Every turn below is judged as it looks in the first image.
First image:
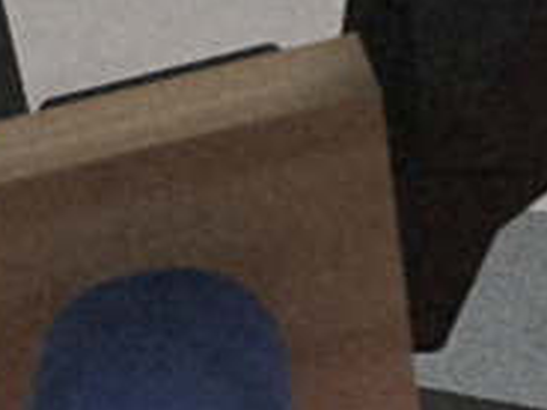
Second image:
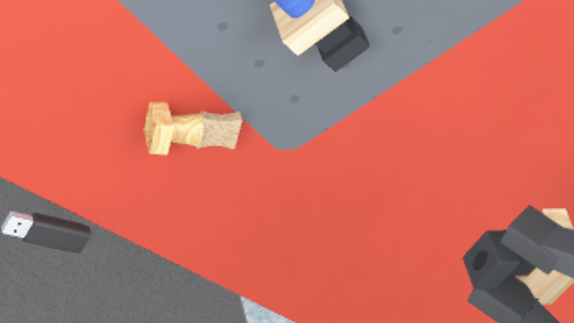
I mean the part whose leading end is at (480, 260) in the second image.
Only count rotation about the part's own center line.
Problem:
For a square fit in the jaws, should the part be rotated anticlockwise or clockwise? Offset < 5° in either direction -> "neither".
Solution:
Clockwise
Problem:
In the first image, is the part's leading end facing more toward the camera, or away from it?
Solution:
Away
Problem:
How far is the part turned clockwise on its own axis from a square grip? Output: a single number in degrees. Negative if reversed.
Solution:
-13
